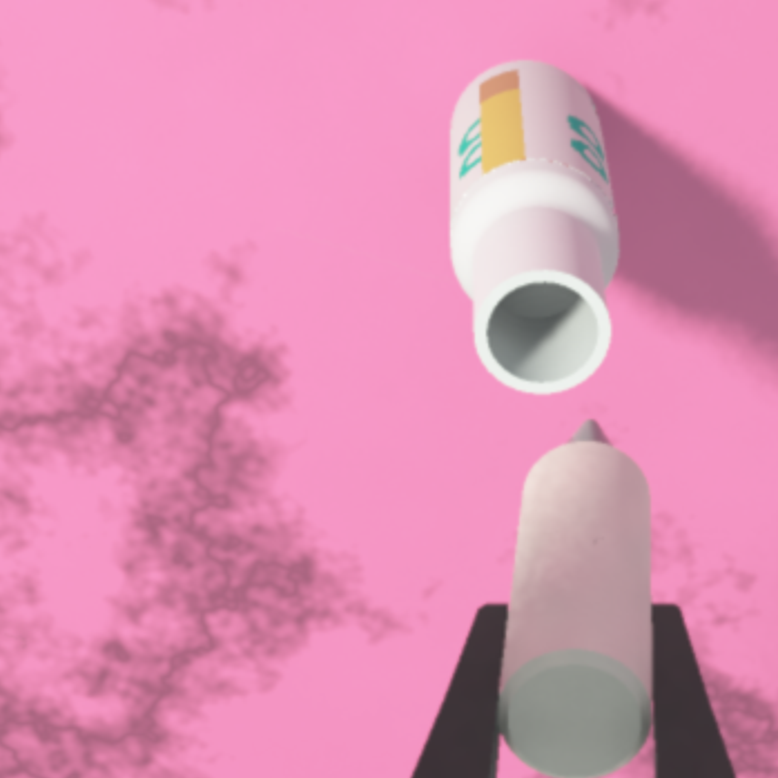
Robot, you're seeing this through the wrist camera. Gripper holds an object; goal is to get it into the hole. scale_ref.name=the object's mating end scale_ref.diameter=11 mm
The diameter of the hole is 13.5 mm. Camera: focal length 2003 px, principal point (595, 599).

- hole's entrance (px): (542, 333)
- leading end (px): (590, 427)
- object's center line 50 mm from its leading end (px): (578, 643)
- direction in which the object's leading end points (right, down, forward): [0.02, -0.49, 0.87]
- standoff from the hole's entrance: 12.7 mm
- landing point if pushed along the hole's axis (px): (584, 376)
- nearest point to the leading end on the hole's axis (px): (546, 382)
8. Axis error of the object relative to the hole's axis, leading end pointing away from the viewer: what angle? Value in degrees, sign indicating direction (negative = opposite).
5
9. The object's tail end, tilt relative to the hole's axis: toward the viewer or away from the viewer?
toward
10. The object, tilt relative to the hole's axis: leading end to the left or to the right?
right
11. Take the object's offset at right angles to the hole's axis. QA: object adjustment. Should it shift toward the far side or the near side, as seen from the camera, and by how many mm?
Near side, 6.5 mm
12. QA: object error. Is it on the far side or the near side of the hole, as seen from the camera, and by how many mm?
Far side, 6.5 mm
